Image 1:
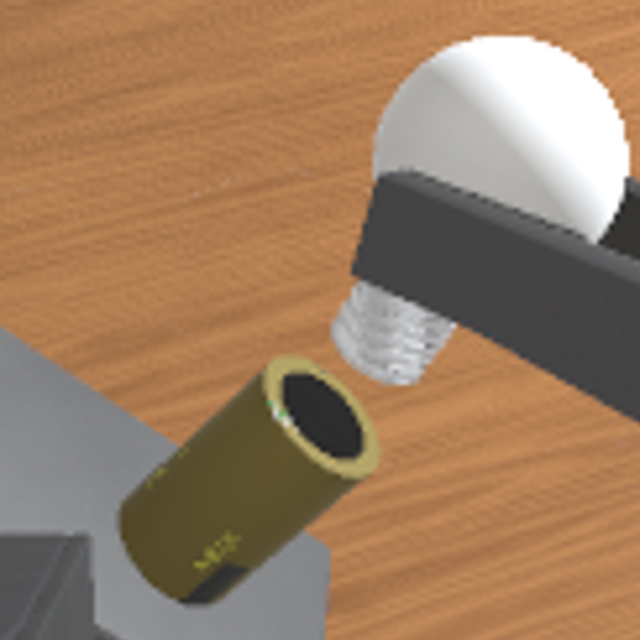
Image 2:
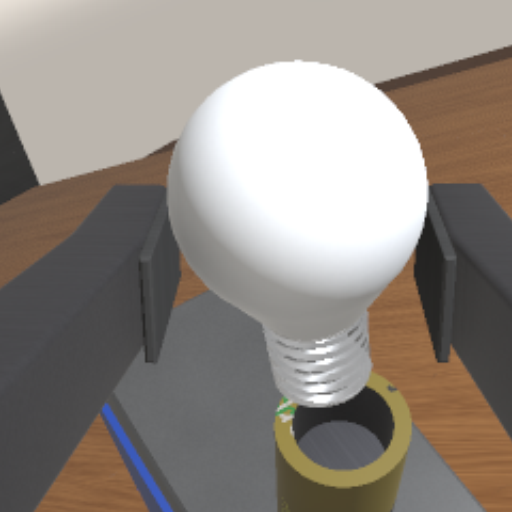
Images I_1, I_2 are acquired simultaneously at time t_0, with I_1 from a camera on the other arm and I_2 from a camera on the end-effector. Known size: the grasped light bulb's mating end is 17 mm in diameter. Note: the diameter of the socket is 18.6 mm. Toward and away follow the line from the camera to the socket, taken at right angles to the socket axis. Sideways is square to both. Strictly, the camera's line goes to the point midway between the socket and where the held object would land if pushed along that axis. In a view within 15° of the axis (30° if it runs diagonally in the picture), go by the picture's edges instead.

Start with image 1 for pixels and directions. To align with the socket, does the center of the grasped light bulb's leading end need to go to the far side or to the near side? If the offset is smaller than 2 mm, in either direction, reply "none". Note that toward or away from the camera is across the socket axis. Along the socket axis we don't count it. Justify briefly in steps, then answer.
Image 1: leading end at (375, 351), socket at (323, 415)
Image 2: leading end at (322, 371), socket at (343, 424)
Let g be the gap along the axis, d the offset away from image 1's camera, and s the offset downward in image 1
s ≈ -2.1 mm
In image 1 it looks 13.0 mm out along the axis: 0.86 g + 0.5 d = 13.0
In image 2 it looks -4.4 mm across the axis (right is positive): 0.96 d + 0.27 s = -4.4
Solving: g = 17.4 mm, d = -4.0 mm
Answer: Far side

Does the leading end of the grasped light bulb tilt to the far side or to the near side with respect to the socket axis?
Far side

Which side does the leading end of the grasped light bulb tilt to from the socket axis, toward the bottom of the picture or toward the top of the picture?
Down

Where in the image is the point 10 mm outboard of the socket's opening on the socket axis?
(362, 380)

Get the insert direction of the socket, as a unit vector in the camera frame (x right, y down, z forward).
[-0.63, 0.58, 0.51]

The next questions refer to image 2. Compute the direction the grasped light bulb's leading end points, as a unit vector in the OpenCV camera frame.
[0.15, 0.83, 0.53]

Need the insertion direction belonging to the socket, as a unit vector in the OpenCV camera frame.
[0.05, 0.71, 0.70]

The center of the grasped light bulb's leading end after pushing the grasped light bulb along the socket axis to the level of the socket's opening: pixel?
(320, 417)

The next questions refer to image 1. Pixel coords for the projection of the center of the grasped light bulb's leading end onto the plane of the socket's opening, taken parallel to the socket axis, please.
(305, 414)
